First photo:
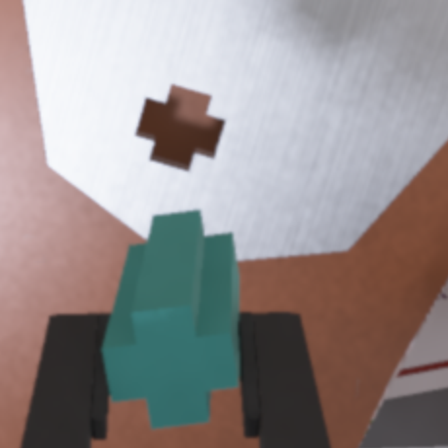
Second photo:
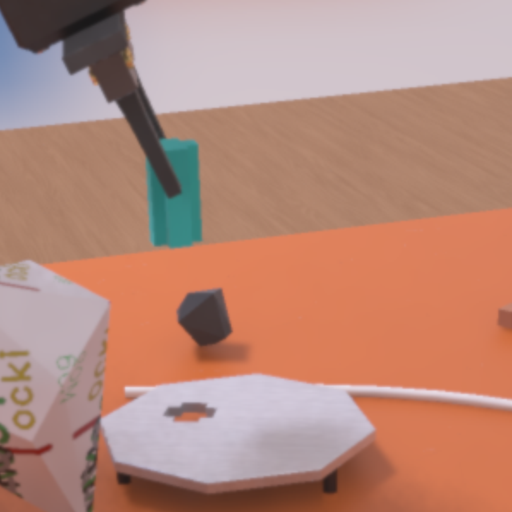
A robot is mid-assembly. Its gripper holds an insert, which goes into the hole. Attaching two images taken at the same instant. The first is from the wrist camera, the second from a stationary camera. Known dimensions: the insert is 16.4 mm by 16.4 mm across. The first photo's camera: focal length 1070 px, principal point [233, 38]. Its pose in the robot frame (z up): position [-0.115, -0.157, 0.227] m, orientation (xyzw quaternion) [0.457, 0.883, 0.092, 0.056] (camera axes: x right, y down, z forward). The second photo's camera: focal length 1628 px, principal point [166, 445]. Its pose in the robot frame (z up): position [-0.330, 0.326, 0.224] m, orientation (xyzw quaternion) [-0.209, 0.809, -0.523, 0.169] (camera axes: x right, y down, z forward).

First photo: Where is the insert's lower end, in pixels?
[184, 260]
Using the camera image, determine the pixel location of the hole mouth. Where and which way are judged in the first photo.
[180, 128]
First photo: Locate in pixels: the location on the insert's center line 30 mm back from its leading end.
[172, 356]
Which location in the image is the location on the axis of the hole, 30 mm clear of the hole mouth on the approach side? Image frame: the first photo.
[170, 175]
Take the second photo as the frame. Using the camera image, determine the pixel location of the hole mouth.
[190, 412]
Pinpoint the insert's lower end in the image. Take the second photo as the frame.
[176, 241]
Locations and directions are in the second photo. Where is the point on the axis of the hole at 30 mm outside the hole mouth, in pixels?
[185, 332]
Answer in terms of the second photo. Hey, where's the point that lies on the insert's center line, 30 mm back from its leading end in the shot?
[171, 153]
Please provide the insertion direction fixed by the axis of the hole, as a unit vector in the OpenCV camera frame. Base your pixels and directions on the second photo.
[0.05, 0.92, 0.40]
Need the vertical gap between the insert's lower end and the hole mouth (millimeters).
64.2 mm
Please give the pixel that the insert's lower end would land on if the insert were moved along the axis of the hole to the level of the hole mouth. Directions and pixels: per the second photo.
[185, 417]
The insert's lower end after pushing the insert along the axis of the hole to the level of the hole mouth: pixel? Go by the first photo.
[202, 136]
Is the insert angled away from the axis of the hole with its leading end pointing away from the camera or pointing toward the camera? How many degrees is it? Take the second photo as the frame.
Away, 0.4°
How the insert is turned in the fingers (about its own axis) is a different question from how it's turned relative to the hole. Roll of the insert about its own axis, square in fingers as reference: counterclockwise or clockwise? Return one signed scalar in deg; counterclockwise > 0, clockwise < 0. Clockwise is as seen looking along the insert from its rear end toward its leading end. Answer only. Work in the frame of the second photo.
9.3
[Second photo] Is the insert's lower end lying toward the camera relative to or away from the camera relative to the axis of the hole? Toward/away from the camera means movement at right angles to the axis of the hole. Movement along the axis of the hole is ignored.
Toward
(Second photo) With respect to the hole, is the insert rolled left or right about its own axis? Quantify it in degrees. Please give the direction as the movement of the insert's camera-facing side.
Right, 24.4°
